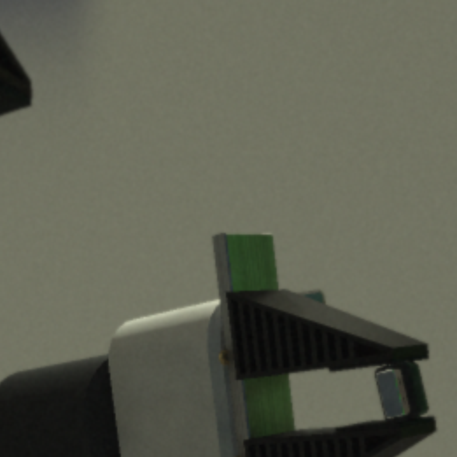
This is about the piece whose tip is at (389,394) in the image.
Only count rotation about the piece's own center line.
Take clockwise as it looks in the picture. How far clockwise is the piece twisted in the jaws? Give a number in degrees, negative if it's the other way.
-7
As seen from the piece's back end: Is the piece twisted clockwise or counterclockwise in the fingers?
Clockwise
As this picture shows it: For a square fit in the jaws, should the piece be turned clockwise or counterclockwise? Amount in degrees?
Clockwise, 7°
